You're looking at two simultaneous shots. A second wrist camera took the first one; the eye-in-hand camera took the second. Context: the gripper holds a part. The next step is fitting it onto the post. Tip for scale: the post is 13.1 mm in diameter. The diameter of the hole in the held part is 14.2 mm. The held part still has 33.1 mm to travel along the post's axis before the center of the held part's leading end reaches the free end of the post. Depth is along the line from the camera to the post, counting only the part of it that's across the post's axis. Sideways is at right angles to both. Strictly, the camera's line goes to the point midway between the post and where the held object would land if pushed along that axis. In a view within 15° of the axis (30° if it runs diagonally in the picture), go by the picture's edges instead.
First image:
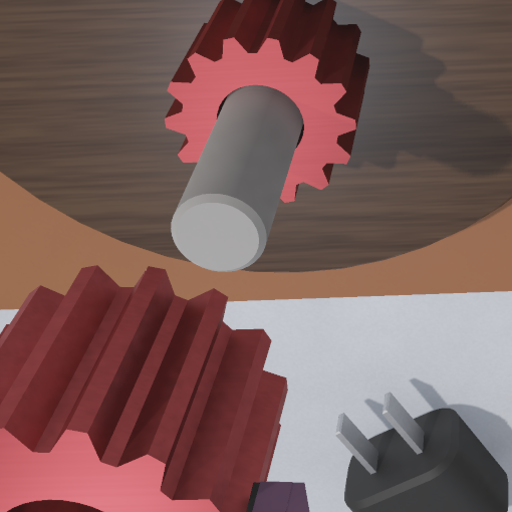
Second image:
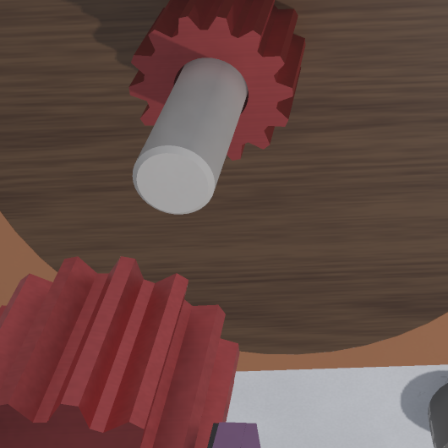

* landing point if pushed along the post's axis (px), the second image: (176, 205)
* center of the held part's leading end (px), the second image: (119, 348)
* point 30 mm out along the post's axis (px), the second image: (120, 308)
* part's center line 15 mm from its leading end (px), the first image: (99, 486)
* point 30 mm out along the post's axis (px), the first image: (159, 390)
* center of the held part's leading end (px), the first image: (145, 381)
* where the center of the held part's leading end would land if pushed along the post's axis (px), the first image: (212, 212)
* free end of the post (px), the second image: (172, 183)
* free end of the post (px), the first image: (217, 237)
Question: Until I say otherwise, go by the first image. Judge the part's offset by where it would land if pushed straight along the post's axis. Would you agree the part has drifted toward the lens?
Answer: Yes
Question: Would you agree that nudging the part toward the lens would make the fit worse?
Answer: Yes
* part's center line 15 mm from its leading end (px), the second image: (86, 441)
